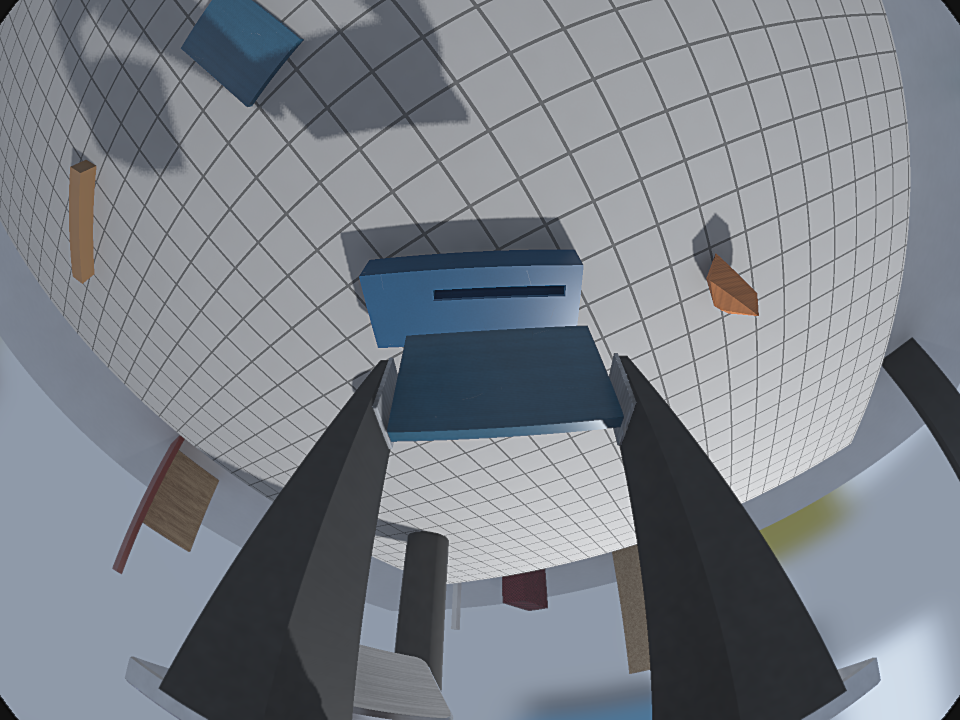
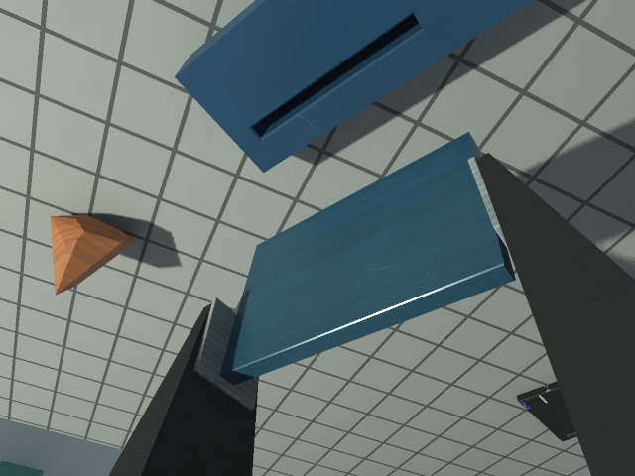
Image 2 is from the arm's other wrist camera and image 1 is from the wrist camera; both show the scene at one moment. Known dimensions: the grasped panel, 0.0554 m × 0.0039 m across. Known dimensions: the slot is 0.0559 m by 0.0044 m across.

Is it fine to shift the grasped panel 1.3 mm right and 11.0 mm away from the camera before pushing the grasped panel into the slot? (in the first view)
Not yet. Swing the grasped panel's rear end 2° left, pivoting on its leading end. Then make that move, and push it straight in.
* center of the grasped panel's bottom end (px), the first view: (497, 334)
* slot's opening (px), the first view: (498, 292)
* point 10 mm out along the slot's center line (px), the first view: (499, 304)
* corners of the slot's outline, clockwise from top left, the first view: (432, 291), (564, 286), (563, 295), (434, 299)
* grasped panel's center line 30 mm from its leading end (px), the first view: (505, 408)
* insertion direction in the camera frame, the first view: [0.01, -0.64, 0.77]
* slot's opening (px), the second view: (330, 82)
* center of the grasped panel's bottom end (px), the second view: (355, 200)
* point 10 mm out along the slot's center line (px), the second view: (328, 97)
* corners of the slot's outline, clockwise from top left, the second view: (251, 128), (413, 14), (422, 28), (260, 138)
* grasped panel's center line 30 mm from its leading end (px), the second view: (348, 302)
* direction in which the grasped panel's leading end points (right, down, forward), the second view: [0.10, -0.65, 0.75]
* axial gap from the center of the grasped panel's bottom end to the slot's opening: 45.4 mm
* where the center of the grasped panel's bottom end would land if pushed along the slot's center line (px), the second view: (356, 109)
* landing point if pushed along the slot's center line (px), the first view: (494, 269)

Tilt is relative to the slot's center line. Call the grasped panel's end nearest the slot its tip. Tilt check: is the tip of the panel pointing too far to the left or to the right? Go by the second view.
right

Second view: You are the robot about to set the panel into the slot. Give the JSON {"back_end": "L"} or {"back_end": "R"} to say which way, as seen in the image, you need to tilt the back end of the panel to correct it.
{"back_end": "R"}
